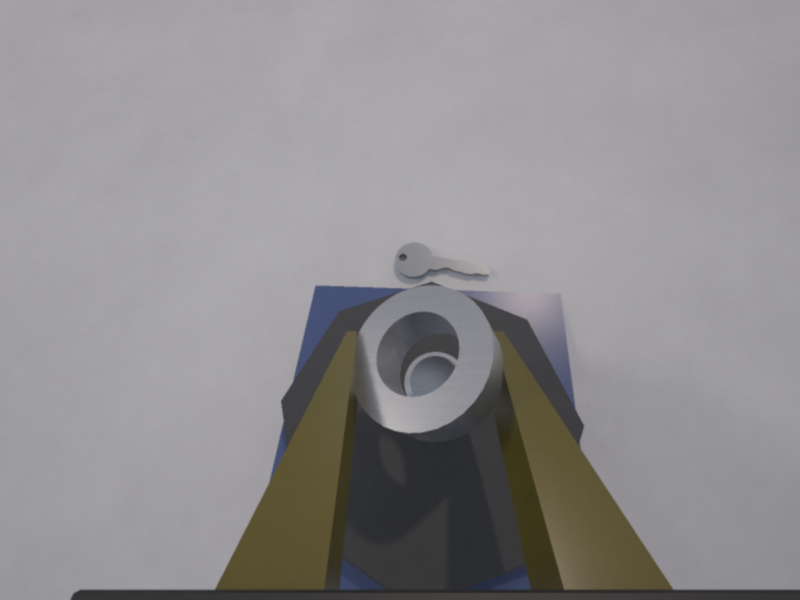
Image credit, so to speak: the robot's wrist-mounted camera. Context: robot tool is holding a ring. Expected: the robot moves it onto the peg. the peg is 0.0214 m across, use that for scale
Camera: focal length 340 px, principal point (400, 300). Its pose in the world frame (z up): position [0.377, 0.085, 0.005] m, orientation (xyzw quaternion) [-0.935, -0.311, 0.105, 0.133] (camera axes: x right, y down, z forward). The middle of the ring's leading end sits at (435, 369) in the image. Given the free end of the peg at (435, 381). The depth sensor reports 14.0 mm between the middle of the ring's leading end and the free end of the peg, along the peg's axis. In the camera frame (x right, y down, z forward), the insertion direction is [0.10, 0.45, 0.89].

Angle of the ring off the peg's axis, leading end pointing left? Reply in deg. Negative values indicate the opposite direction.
-19
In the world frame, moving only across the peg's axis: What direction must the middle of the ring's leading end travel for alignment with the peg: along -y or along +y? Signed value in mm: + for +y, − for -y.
0.0
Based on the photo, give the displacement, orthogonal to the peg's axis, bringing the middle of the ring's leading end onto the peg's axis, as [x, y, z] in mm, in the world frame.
[-0.1, 0.0, 0.0]
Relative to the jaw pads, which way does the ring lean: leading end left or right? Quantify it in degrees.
25 deg right
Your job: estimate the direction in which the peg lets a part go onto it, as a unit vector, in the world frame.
[0.08, -0.12, -0.99]
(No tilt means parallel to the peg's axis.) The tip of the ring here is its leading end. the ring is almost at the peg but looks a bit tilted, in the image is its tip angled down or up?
its tip is angled down.
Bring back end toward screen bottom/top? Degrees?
Toward screen bottom, 3°
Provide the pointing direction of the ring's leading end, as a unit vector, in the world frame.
[0.37, 0.04, -0.93]
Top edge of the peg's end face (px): (434, 355)
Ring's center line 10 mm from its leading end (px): (423, 358)
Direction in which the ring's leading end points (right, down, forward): [0.42, 0.46, 0.78]
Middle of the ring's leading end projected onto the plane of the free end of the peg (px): (436, 381)
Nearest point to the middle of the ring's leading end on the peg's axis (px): (435, 369)
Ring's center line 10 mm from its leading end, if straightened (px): (435, 359)
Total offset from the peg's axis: 0.1 mm
